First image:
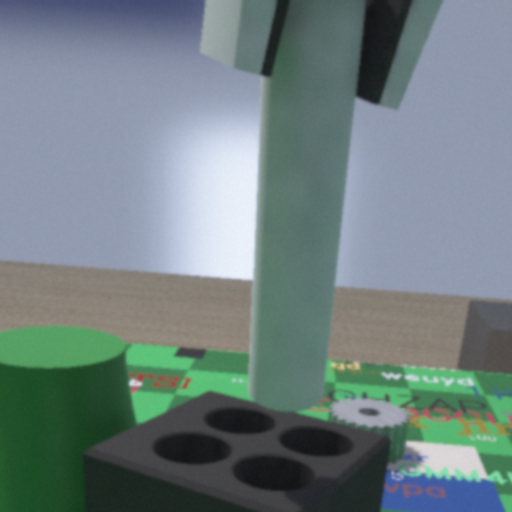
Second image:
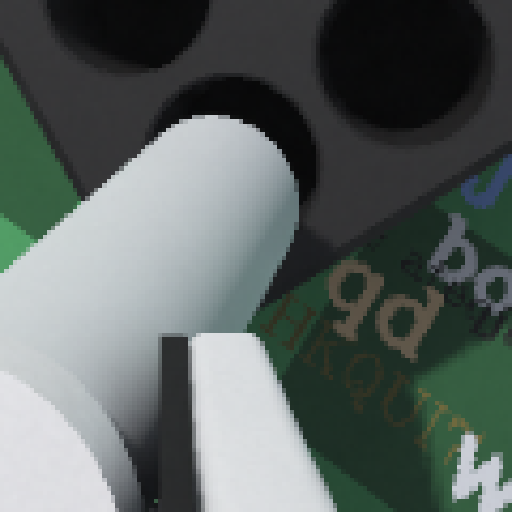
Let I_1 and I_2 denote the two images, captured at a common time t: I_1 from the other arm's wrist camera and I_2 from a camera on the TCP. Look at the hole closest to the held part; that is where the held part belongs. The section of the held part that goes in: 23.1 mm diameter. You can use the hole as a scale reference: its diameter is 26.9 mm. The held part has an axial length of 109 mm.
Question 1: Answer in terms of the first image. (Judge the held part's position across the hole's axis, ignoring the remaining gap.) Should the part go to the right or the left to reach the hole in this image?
The left

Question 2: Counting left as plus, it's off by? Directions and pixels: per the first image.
-2 mm

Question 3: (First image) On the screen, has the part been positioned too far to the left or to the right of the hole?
It has been positioned too far to the right.

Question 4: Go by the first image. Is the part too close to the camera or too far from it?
Too close

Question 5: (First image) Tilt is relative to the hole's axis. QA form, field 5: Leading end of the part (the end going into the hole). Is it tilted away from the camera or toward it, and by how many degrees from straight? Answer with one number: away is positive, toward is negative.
9°

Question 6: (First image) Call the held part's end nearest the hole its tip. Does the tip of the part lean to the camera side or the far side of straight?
It leans to the far side, by 9°.

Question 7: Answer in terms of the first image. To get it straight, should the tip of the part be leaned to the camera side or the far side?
Lean it 9° to the camera side.
